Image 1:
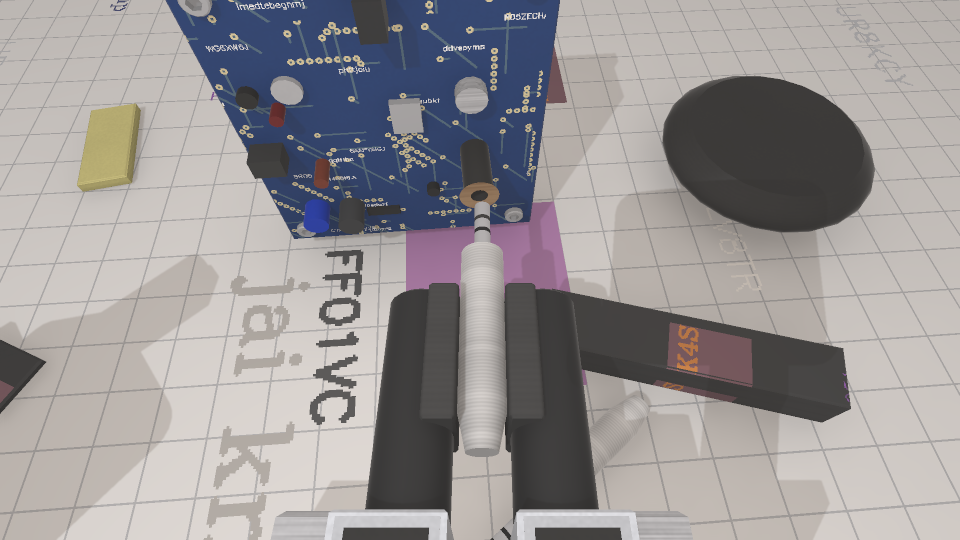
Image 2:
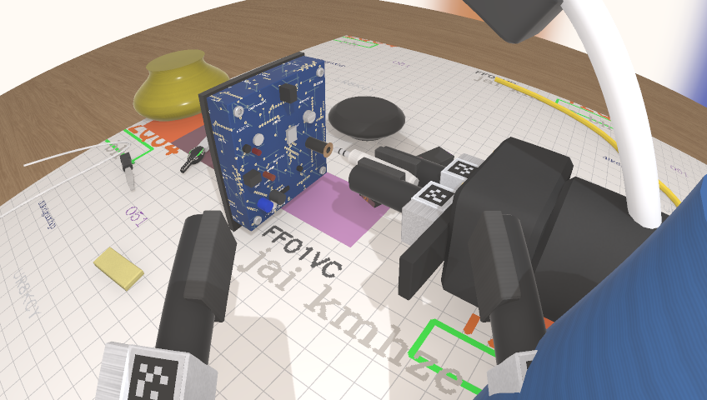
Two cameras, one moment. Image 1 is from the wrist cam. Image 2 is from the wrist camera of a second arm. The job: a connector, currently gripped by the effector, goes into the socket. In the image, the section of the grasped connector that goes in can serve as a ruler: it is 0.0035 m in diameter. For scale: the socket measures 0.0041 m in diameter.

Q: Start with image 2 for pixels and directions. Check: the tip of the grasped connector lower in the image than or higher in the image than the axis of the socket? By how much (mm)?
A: higher, 2.0 mm
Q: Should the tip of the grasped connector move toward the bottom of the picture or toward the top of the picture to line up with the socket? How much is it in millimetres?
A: down, 2.0 mm
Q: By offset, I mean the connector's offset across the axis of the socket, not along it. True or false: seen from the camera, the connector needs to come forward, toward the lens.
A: False
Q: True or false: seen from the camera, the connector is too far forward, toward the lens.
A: True
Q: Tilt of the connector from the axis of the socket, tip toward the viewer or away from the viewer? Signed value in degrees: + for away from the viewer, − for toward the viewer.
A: +6
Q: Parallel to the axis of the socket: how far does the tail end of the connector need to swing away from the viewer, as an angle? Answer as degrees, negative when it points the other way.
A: +6
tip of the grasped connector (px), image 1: (482, 205)
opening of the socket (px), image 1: (479, 195)
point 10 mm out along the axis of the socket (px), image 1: (483, 229)
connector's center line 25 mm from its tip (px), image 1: (482, 298)
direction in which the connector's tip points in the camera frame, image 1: [0.00, -0.83, 0.56]
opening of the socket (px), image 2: (328, 150)
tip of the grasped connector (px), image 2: (334, 149)
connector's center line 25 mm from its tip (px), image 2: (368, 163)
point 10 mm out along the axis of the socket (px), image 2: (341, 155)
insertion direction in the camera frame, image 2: [-0.82, -0.39, 0.43]
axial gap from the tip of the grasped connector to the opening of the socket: 4.7 mm
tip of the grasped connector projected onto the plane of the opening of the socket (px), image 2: (328, 146)
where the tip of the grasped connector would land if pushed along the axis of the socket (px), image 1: (480, 189)
